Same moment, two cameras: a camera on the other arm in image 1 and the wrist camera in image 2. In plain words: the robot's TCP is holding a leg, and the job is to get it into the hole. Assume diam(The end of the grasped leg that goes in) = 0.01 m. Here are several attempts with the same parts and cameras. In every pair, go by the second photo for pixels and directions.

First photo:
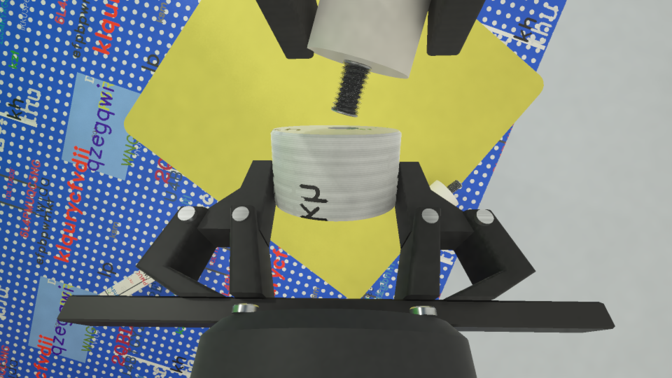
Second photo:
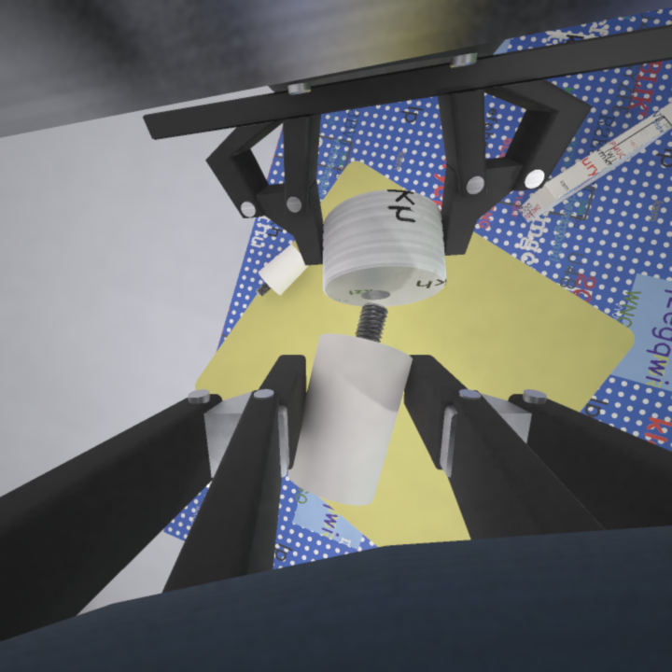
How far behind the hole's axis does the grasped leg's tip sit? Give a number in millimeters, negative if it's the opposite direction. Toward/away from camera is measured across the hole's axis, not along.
-0.1

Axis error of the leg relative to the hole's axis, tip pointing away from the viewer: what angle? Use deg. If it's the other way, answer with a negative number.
4
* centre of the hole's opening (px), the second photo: (375, 295)
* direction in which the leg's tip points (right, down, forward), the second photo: [0.26, -0.94, 0.20]

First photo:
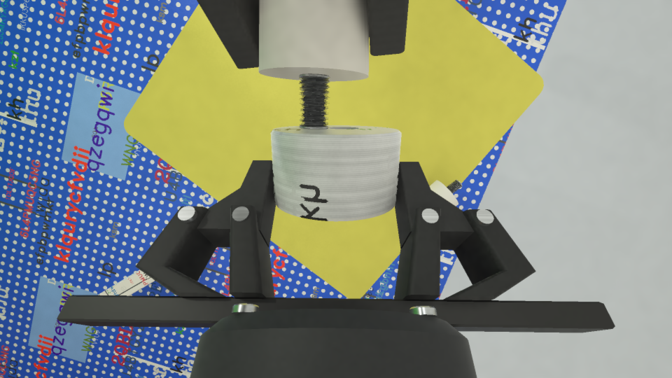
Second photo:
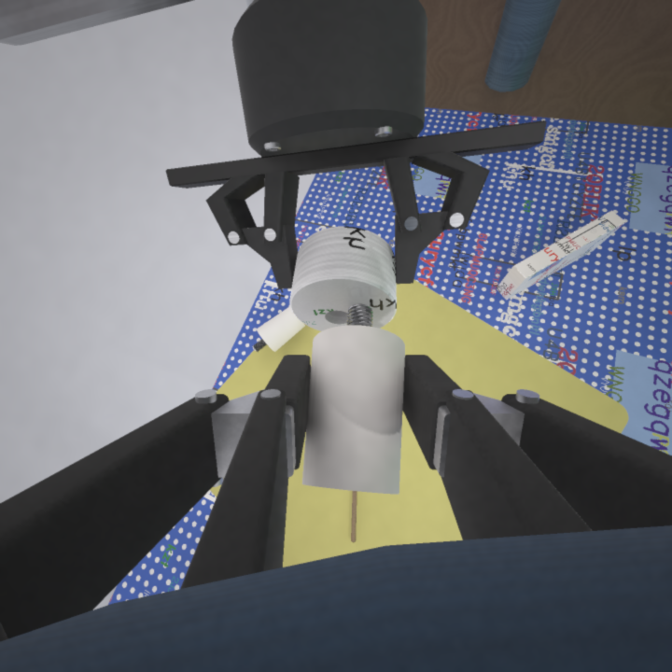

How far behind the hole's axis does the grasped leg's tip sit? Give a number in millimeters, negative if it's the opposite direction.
-7.0

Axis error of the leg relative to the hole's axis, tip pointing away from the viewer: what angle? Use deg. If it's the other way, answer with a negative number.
-1
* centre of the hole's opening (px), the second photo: (338, 317)
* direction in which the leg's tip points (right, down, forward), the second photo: [0.09, -0.89, 0.44]

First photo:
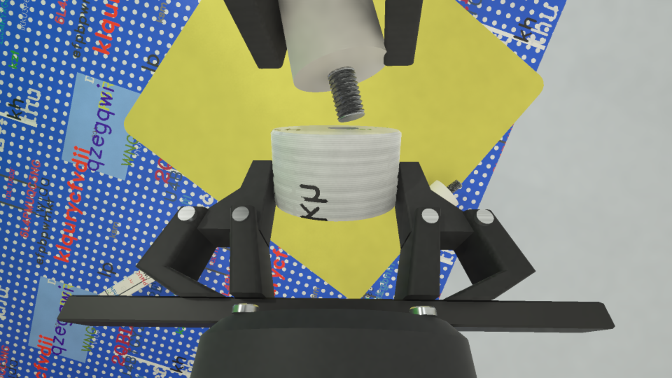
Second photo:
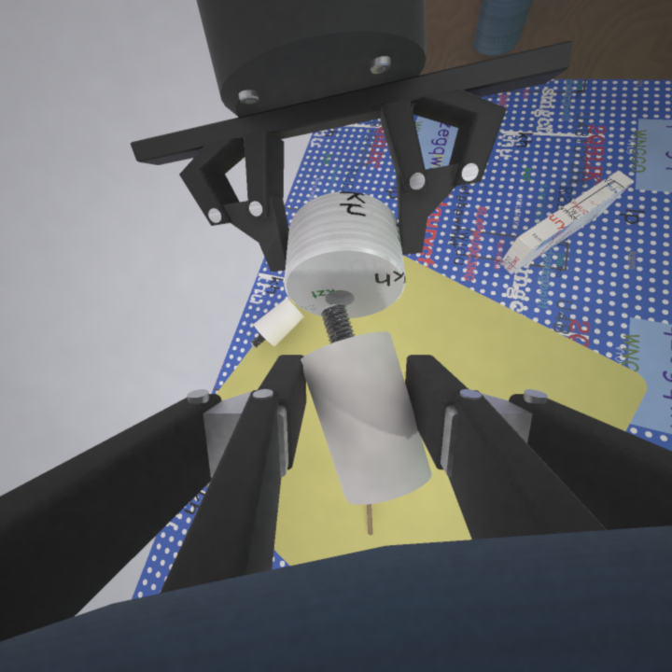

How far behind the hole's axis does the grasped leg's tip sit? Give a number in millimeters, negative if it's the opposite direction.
1.5

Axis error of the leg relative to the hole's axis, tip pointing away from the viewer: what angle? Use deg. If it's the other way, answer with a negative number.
-11
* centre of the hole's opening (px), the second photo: (339, 298)
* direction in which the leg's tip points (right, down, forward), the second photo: [-0.29, -0.93, 0.23]

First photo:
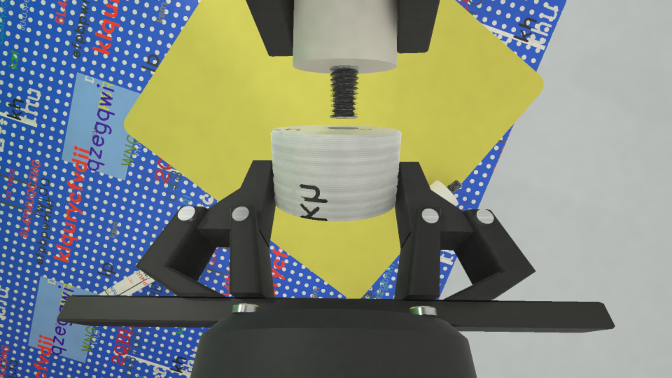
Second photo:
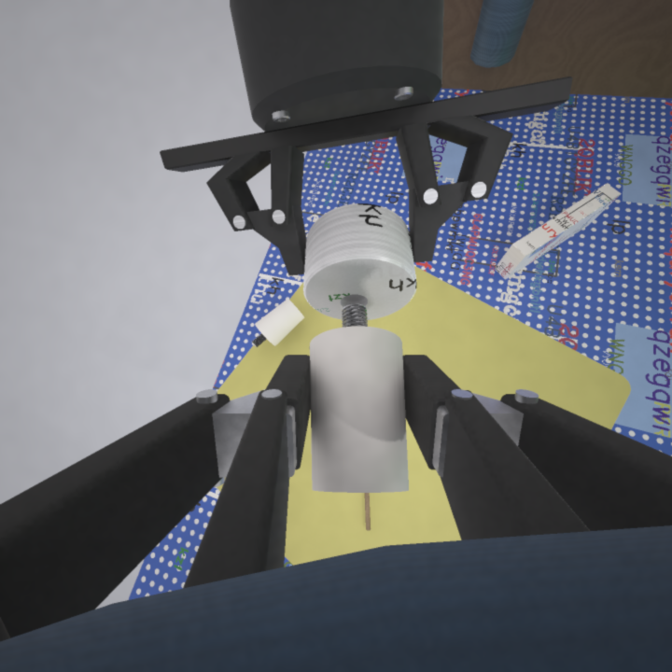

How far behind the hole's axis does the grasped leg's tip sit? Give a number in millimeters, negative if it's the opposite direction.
0.0

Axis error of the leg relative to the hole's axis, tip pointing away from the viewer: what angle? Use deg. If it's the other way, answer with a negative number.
0
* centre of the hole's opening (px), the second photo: (354, 302)
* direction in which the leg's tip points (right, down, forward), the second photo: [0.00, -0.90, 0.43]

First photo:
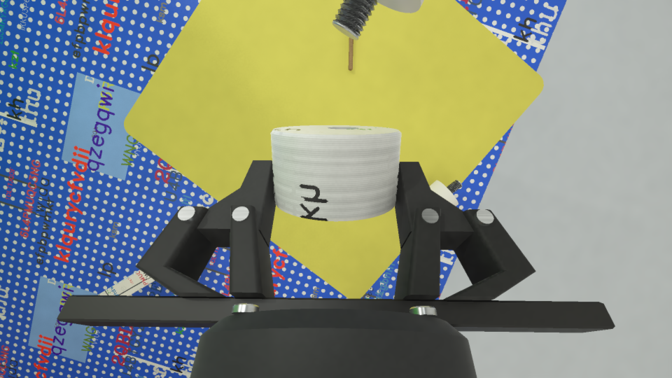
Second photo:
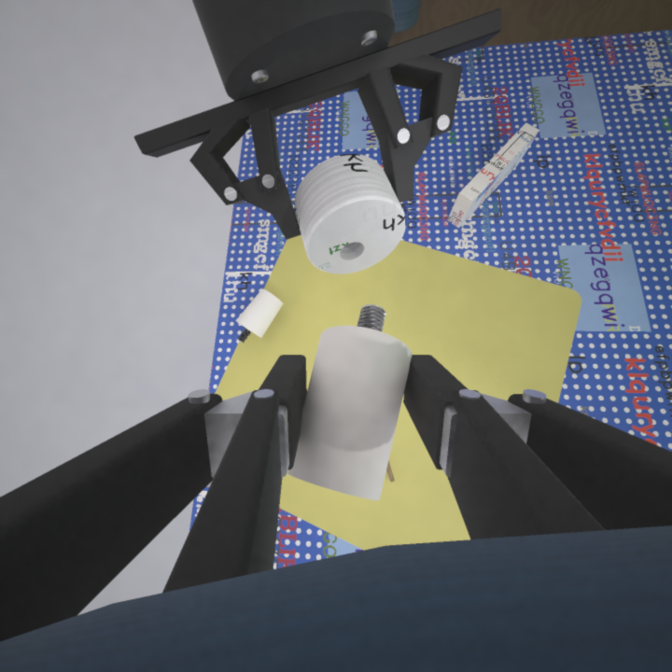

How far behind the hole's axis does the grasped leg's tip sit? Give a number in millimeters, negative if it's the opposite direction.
0.1
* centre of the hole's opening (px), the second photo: (352, 251)
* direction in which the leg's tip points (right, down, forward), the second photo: [0.25, -0.89, 0.39]
